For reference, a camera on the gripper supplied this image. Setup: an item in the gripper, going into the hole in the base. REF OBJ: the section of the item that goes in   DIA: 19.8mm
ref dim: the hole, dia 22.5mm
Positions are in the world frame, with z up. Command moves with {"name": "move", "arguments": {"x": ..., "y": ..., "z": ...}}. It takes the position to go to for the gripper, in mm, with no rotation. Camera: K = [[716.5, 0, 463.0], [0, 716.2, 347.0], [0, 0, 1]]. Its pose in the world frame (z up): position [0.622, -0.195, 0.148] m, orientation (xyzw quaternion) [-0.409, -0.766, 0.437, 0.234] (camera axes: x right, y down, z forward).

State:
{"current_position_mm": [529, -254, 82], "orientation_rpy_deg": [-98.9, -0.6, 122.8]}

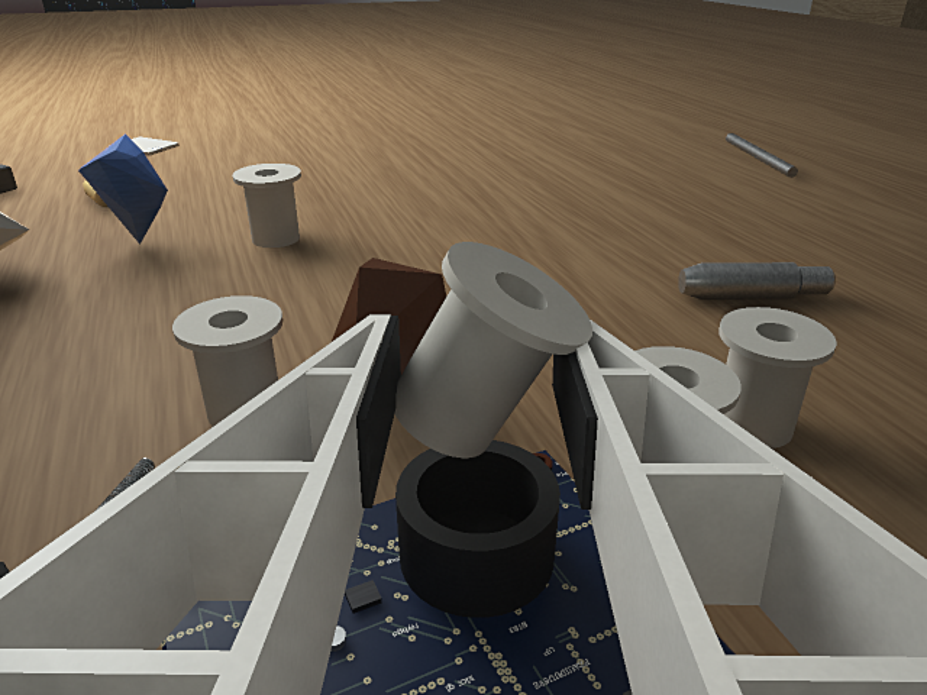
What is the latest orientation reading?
[-98.9, -0.6, 122.8]

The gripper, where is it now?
[529, -254, 82]

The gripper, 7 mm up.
{"name": "move", "arguments": {"x": 529, "y": -254, "z": 89}}

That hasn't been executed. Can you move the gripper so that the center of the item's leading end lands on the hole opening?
{"name": "move", "arguments": {"x": 528, "y": -246, "z": 68}}
